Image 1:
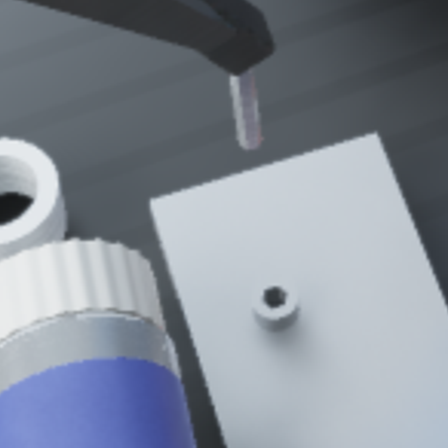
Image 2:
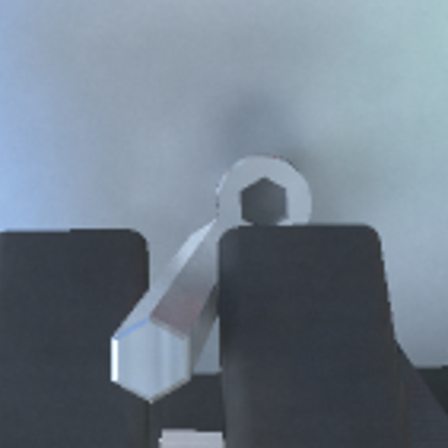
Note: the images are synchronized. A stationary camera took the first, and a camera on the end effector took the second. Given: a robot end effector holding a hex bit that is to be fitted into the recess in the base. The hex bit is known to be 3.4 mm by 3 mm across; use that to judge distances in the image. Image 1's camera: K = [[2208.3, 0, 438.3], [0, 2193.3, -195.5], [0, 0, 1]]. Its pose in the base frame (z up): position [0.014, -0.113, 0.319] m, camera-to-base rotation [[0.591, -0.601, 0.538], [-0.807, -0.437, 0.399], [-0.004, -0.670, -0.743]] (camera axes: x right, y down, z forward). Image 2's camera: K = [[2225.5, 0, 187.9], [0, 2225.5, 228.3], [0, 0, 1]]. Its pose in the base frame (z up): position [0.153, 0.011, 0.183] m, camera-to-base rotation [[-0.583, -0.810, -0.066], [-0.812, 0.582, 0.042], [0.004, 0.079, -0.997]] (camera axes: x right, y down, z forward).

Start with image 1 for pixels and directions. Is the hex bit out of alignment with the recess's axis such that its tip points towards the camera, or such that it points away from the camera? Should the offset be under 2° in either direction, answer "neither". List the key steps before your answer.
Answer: Tip at (250, 142)
10 mm back along its center line: (244, 99)
If it were straight, that would be at (245, 103)
The difference has a component of 3.8 px away from the camera
At about 5.79 px/mm, that's 3.8 / 5.79 = 0.7 mm
Its rear end leans asin(0.7 / 10) = 4° that way, so its tip points towards the camera
Final answer: towards
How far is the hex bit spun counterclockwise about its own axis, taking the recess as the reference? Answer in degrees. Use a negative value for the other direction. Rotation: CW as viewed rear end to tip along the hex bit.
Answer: 0
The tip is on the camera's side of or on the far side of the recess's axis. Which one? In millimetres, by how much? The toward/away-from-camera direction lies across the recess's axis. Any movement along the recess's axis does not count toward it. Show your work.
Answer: Tip at (250, 142), recess at (274, 297)
Gap along the axis ≈ 37.9 mm
Pushed straight in, it lands at (266, 274)
Its miss has a component of 24.2 px away from the camera
Scale that way ≈ 5.58 px/mm
Offset = 24.2 / 5.58 = 4.3 mm
Final answer: 4.3 mm to the far side
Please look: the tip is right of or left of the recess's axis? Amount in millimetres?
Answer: 0.8 mm left
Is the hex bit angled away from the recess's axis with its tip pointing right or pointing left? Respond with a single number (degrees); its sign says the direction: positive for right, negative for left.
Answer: 0
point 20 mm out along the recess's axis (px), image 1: (266, 230)
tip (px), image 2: (216, 247)
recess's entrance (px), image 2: (264, 204)
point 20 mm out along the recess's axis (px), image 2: (275, 223)
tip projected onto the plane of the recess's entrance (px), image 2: (208, 205)
